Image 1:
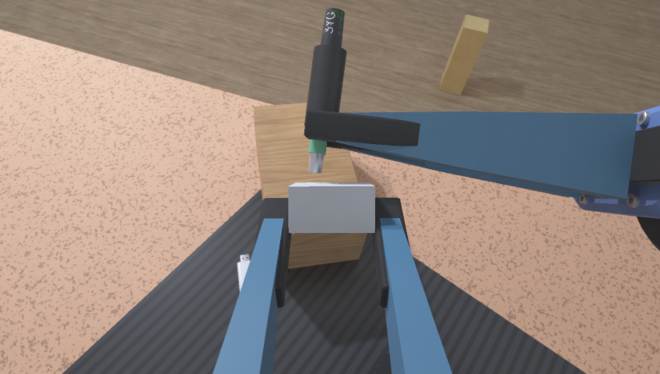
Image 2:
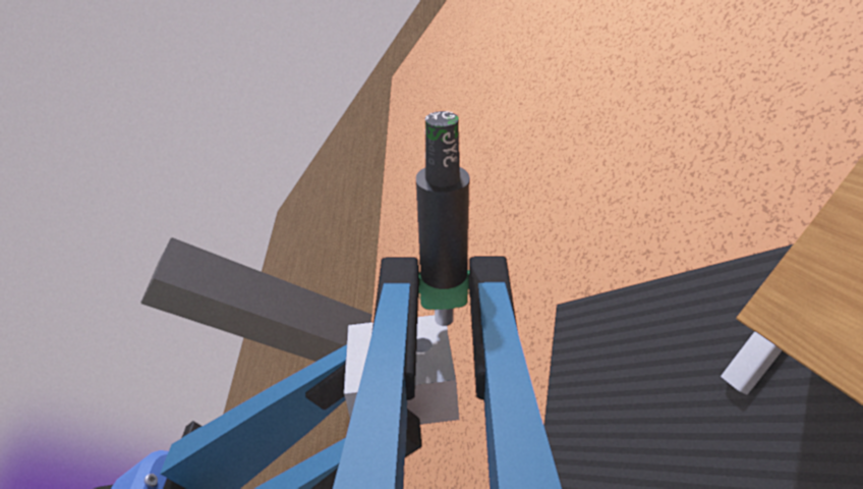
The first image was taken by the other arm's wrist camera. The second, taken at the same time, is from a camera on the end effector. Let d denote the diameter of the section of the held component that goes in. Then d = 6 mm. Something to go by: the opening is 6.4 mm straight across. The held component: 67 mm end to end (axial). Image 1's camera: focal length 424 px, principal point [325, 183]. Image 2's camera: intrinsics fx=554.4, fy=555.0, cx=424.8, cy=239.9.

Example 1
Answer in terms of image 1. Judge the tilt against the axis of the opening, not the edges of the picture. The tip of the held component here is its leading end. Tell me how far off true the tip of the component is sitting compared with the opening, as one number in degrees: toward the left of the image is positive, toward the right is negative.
8°
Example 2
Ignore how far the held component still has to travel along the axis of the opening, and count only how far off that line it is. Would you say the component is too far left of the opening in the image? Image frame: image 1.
Yes
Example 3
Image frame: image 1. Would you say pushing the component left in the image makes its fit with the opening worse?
Yes
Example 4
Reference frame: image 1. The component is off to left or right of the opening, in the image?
Left
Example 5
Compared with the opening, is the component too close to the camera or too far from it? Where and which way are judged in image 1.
Too far
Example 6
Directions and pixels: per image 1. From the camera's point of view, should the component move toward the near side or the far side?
Toward the near side.
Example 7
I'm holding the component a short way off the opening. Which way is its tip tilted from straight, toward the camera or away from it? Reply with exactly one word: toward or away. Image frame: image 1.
toward
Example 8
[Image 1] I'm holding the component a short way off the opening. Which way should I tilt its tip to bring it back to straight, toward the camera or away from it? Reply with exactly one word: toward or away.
away
